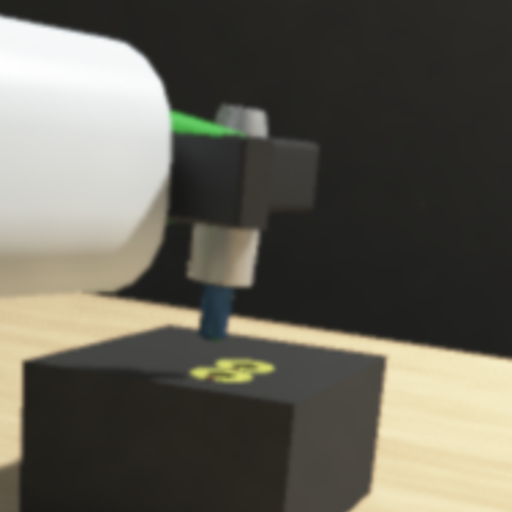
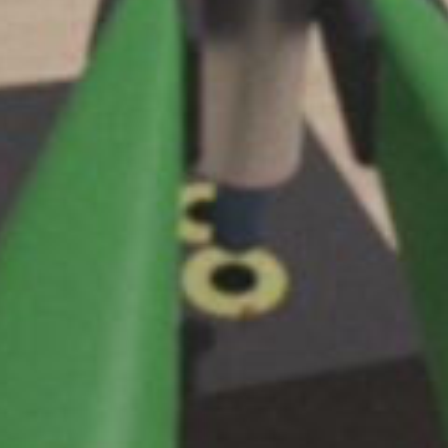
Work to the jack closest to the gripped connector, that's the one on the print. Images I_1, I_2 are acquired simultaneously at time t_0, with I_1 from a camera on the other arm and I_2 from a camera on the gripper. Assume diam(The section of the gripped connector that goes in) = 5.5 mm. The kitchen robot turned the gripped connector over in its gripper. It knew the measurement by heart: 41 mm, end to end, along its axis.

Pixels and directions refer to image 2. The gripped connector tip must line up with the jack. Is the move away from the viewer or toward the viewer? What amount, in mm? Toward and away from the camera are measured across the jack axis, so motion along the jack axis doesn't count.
Away, 3.9 mm
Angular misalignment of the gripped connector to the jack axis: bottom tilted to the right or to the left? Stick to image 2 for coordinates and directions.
Left
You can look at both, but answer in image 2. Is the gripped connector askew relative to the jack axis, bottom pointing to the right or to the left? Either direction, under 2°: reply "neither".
Left
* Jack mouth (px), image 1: x=221, y=374
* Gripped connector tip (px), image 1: x=211, y=338
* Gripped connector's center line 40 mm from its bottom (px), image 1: x=242, y=113
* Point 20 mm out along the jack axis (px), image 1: x=229, y=268
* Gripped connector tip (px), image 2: x=234, y=245
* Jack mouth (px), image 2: x=233, y=278
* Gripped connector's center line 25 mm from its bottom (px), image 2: x=254, y=32
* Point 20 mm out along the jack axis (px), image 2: x=235, y=118
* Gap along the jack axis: 7.2 mm
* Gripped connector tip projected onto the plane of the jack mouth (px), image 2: x=233, y=303
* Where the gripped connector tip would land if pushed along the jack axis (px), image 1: x=208, y=376
